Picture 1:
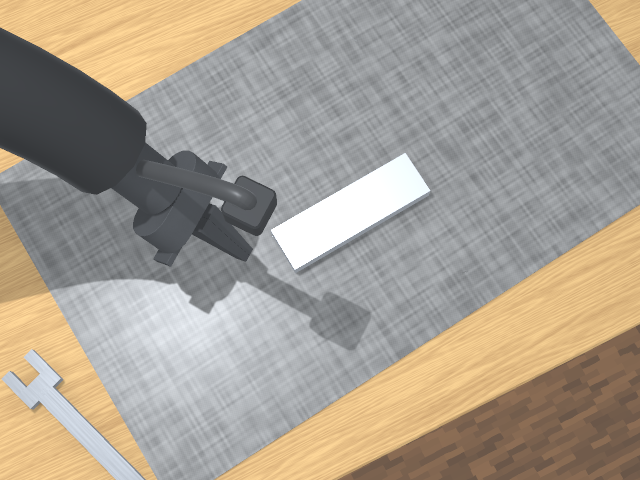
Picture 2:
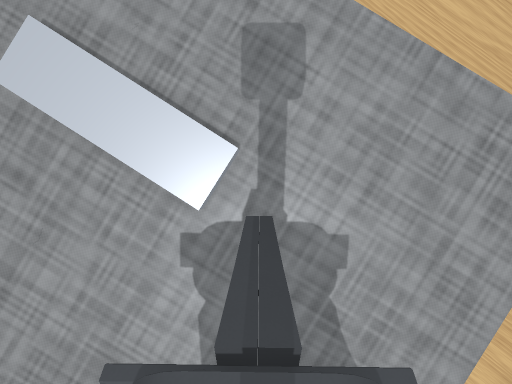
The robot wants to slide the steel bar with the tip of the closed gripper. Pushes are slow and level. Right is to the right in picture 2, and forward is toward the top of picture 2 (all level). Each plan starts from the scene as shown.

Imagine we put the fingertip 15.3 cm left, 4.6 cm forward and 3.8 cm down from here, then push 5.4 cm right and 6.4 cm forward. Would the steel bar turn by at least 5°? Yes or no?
Yes

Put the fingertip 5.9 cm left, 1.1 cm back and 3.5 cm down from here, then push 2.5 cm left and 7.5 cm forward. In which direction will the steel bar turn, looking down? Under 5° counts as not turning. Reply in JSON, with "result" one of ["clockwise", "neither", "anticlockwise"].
{"result": "anticlockwise"}

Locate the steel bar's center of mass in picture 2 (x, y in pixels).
(119, 115)

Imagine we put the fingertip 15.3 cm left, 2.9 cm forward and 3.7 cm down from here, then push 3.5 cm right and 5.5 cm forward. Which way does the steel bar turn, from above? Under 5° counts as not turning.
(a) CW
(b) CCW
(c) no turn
a

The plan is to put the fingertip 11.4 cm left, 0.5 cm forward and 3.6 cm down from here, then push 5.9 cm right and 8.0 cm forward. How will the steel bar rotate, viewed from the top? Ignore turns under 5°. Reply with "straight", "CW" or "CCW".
CCW

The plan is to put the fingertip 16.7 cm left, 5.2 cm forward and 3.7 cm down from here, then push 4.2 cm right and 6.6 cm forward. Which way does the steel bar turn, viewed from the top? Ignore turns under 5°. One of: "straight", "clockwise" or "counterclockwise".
clockwise
